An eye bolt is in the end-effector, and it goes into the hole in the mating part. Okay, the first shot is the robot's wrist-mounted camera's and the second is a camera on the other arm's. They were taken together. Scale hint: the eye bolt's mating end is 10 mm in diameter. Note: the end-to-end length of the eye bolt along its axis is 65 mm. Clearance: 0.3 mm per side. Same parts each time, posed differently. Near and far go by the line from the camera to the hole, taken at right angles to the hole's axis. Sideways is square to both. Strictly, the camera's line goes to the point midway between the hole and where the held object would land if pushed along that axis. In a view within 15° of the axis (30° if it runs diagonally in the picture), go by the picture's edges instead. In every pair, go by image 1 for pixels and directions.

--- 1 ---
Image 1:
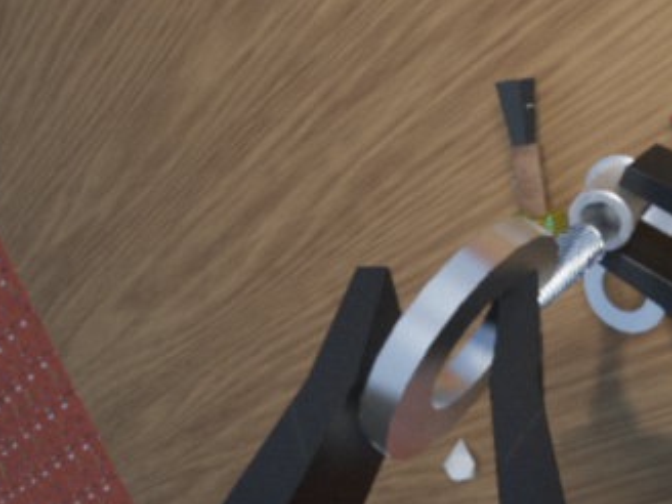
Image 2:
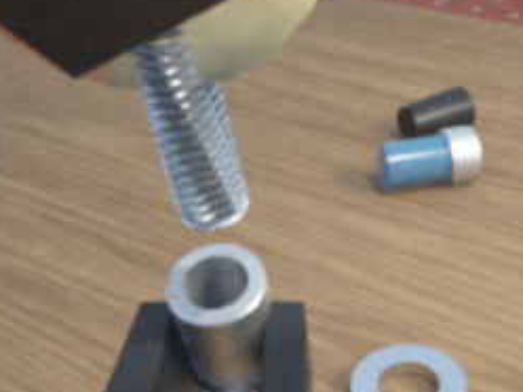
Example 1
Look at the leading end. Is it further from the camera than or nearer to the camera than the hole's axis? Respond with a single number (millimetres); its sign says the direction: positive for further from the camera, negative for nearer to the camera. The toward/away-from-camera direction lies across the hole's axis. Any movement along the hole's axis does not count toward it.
-3.0
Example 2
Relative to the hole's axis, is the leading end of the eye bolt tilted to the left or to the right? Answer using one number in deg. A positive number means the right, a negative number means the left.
12
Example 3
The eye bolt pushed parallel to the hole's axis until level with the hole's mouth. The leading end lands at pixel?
(604, 212)
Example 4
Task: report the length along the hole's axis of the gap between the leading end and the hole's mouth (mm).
17.7 mm

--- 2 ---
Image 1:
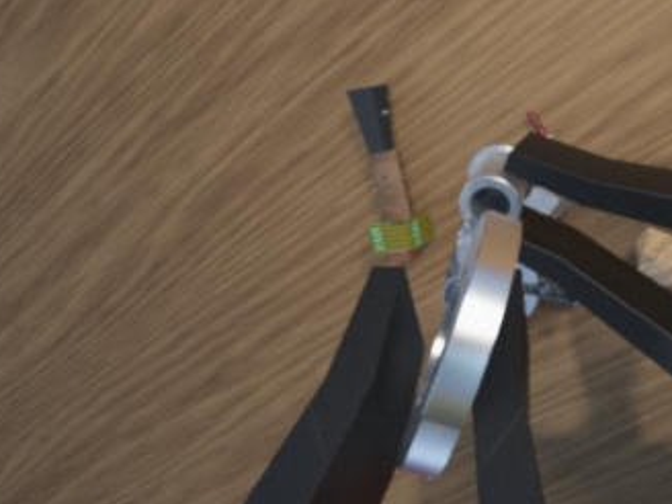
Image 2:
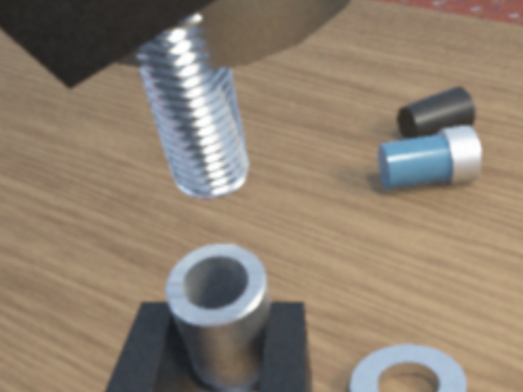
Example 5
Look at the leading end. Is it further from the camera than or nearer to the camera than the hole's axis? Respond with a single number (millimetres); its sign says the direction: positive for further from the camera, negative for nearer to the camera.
-4.1
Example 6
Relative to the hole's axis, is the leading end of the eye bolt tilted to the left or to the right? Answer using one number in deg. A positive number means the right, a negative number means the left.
-4
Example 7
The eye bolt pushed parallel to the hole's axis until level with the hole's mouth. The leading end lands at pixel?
(497, 193)
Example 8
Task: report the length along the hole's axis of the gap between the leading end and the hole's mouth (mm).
26.4 mm
